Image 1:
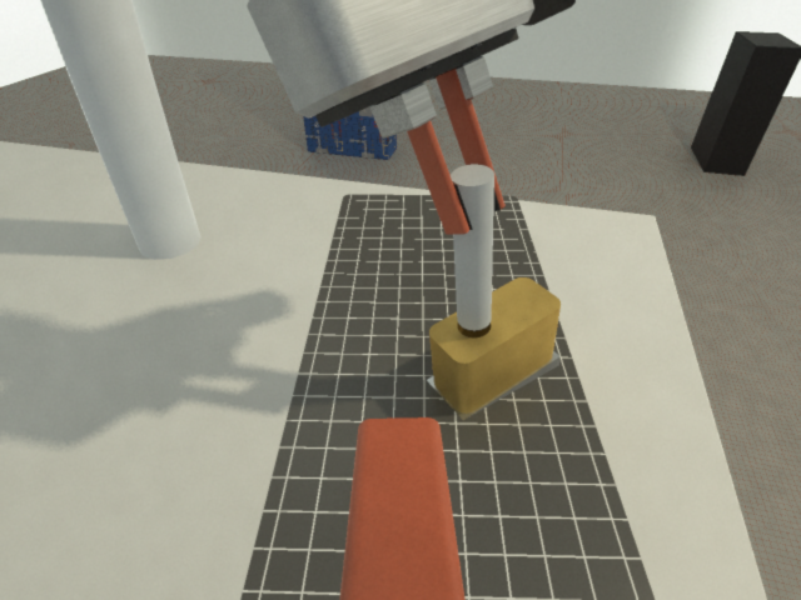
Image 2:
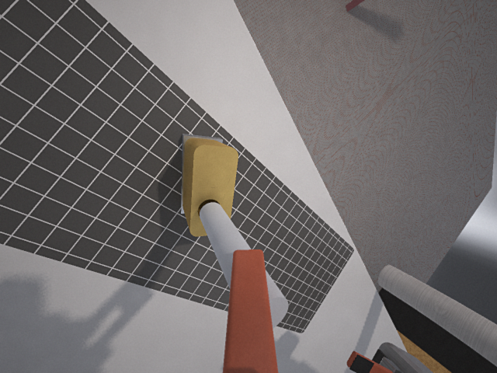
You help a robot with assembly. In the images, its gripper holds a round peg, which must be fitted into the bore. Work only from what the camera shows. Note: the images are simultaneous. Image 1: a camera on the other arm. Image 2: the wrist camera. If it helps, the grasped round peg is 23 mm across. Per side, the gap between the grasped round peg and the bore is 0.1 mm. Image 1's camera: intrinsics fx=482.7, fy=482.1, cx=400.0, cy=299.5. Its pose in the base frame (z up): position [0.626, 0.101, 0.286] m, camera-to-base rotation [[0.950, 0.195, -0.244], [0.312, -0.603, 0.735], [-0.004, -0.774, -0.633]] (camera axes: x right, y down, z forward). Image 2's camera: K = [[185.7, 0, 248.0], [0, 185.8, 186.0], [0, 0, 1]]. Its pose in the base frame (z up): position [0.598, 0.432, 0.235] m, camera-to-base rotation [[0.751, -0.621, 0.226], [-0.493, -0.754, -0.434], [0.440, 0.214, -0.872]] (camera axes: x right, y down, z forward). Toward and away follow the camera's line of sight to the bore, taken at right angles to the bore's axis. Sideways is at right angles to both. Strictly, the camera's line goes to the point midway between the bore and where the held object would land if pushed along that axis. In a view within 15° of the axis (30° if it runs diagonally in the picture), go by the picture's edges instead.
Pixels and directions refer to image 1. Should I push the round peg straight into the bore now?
Yes. It's lined up and straight, so push it straight in.
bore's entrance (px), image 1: (474, 325)
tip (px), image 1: (474, 318)
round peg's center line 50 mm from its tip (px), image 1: (473, 260)
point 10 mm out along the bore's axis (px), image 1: (474, 315)
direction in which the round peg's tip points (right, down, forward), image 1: [0.11, 0.73, 0.68]
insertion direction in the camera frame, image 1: [0.11, 0.73, 0.68]
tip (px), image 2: (211, 213)
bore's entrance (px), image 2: (209, 209)
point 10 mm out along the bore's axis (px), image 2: (212, 214)
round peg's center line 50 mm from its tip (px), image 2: (228, 243)
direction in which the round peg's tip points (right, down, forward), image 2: [-0.42, -0.34, 0.84]
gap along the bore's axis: 7.4 mm
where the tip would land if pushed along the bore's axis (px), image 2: (209, 209)
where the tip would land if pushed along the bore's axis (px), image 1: (474, 325)
